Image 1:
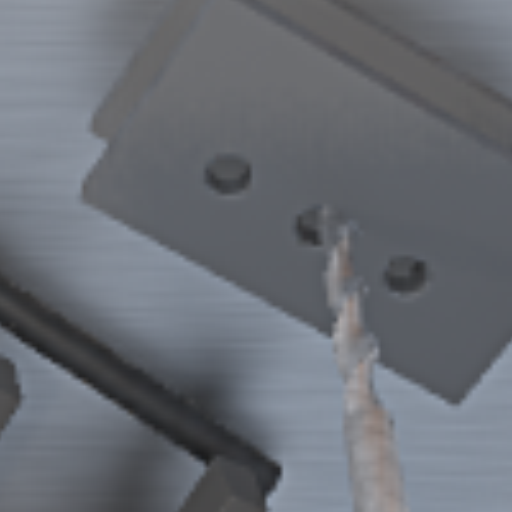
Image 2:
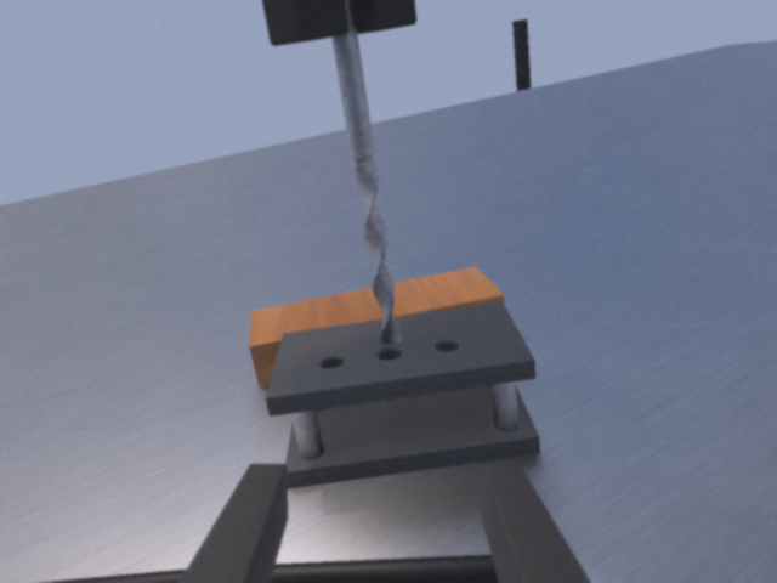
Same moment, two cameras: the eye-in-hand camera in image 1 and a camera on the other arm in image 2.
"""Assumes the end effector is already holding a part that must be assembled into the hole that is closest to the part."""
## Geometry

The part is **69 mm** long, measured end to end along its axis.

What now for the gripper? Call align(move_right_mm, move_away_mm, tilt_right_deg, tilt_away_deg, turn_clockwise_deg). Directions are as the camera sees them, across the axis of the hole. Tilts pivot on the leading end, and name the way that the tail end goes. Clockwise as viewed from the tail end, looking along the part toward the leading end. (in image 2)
align(-0.8, -2.7, 0, 0, 0)
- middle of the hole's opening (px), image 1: (318, 228)
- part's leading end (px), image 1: (338, 218)
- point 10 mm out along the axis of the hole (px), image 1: (324, 274)
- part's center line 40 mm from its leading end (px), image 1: (370, 435)
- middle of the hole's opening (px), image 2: (389, 353)
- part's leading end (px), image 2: (391, 341)
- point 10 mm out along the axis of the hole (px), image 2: (382, 309)
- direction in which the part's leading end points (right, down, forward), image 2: [0.14, 0.92, 0.37]
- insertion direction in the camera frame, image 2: [0.14, 0.92, 0.37]
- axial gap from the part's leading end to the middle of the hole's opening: 1.2 mm
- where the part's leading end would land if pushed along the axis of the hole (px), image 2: (392, 347)
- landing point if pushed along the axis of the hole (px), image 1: (337, 213)
